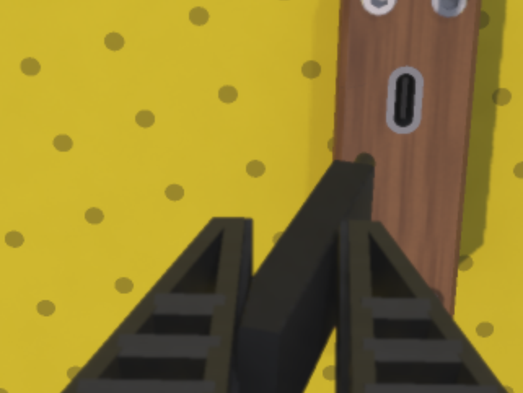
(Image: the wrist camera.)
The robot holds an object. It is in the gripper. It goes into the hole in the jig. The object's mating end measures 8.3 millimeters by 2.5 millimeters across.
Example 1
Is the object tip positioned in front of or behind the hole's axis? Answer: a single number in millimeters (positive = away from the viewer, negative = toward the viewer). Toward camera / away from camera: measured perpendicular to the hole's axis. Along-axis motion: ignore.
-2.8

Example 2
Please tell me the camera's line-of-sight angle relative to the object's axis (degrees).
24°

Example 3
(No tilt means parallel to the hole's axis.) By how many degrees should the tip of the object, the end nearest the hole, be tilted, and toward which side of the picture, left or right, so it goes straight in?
13° to the left

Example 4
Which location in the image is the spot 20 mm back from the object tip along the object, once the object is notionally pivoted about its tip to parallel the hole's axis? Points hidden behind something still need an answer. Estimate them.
(372, 286)

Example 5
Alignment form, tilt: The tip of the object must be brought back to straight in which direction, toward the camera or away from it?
The tip must be brought back 11° toward the camera.

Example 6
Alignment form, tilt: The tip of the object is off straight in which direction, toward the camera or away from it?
The tip is off straight by 11° away from the camera.

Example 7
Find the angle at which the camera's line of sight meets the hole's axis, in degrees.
26°

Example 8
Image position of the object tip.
(364, 184)

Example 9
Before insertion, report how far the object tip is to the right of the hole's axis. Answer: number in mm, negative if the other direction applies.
-6.9

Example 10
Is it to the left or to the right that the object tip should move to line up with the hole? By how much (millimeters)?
right, 6.9 mm

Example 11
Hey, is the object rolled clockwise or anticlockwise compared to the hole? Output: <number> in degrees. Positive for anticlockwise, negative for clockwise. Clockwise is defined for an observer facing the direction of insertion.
0

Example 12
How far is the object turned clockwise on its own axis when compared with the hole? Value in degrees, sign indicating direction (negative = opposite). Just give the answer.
0

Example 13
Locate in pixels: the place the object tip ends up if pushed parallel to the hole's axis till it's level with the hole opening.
(356, 89)

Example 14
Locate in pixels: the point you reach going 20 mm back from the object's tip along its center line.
(323, 255)

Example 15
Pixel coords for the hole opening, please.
(404, 100)

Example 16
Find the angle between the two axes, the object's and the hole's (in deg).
17°
